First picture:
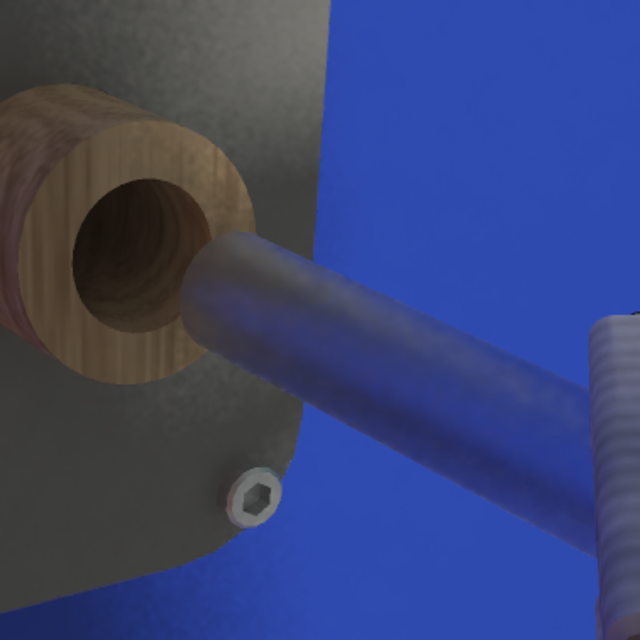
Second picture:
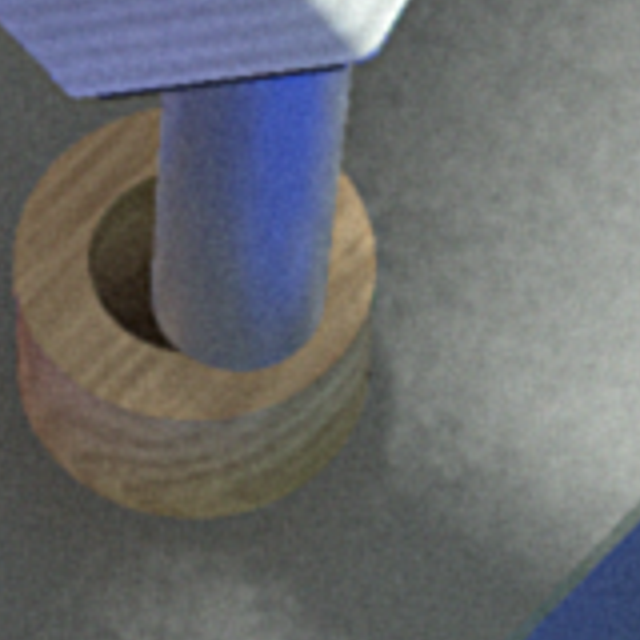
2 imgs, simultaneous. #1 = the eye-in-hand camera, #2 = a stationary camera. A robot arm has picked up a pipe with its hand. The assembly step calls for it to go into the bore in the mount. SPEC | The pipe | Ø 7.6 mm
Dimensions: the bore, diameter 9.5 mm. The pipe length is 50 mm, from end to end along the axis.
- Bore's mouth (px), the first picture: (144, 257)
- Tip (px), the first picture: (231, 292)
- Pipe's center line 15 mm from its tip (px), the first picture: (396, 375)
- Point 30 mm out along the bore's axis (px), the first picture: (478, 434)
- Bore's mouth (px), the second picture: (194, 260)
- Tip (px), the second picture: (238, 293)
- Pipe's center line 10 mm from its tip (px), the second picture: (247, 184)
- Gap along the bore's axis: 3.5 mm
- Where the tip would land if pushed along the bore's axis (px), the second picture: (237, 332)
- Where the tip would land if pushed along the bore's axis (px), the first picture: (199, 275)
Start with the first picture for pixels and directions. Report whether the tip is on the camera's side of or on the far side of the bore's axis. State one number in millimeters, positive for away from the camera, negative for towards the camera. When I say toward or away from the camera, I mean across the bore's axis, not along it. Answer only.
4.1
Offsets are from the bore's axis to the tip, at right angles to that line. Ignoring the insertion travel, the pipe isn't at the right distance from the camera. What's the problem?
It's too far from the camera.
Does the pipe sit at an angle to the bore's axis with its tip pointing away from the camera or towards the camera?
Towards
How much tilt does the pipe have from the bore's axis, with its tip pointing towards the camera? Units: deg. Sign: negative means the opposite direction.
3
